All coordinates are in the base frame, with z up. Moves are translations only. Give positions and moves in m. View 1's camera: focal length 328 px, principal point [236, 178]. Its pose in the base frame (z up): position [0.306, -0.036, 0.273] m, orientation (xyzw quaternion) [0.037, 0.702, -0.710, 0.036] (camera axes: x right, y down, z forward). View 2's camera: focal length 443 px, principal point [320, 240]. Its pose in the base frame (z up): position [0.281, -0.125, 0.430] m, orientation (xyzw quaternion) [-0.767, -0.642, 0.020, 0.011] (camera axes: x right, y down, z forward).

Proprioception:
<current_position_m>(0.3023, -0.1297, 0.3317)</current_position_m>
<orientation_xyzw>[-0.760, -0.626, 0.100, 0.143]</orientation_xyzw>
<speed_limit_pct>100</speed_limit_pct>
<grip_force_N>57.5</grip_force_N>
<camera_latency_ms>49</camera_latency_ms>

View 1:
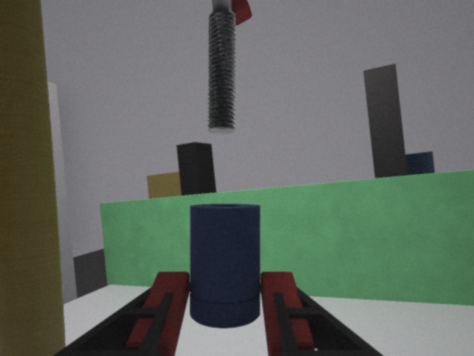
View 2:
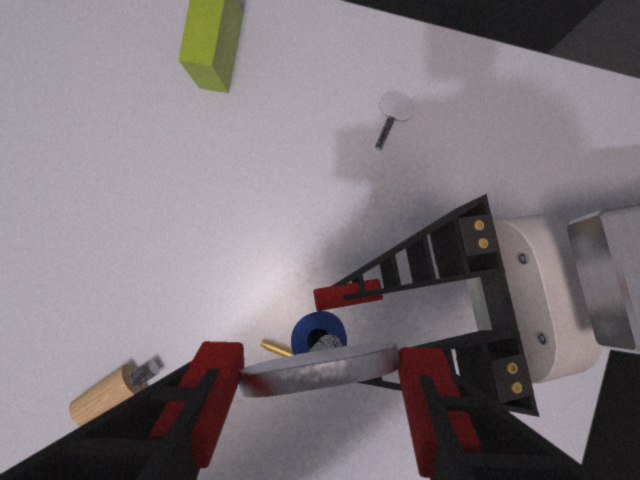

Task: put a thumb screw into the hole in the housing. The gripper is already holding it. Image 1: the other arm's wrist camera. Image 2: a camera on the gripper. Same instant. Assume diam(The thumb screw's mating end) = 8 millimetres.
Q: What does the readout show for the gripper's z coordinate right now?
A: 0.3317 m

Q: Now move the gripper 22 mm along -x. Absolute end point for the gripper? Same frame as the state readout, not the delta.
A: (0.2803, -0.1297, 0.3317)
